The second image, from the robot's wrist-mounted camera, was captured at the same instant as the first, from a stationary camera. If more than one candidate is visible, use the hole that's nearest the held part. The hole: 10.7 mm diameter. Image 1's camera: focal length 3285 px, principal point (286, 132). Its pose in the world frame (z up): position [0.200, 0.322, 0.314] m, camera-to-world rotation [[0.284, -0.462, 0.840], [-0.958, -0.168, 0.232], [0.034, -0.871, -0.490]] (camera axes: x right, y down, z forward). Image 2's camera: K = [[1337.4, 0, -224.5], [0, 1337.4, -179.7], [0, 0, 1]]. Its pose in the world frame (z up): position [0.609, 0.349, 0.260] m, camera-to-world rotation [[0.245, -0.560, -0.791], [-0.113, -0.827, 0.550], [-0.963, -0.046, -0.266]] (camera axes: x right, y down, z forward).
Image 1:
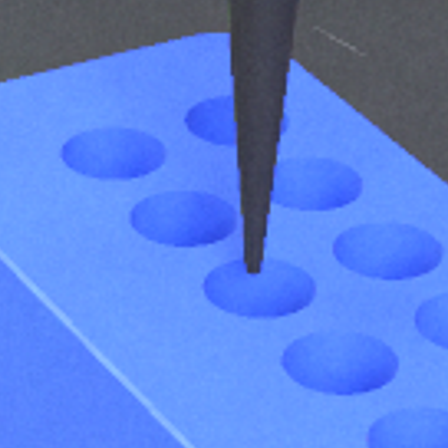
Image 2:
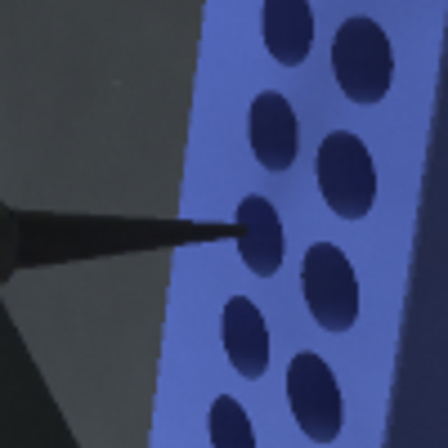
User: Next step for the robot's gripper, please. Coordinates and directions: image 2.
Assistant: It's lined up and straight, so push it straight in.
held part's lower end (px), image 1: (253, 270)
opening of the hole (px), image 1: (259, 287)
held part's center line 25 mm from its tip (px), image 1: (261, 35)
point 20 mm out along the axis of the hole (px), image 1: (266, 102)
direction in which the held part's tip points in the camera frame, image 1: [-0.03, 0.87, 0.49]
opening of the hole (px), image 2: (258, 235)
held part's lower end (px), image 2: (246, 230)
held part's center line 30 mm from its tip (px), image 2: (40, 238)
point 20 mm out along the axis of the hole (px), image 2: (124, 240)
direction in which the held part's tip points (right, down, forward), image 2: [0.96, 0.05, 0.27]
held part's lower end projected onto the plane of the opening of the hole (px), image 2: (257, 229)
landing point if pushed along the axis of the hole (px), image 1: (252, 285)
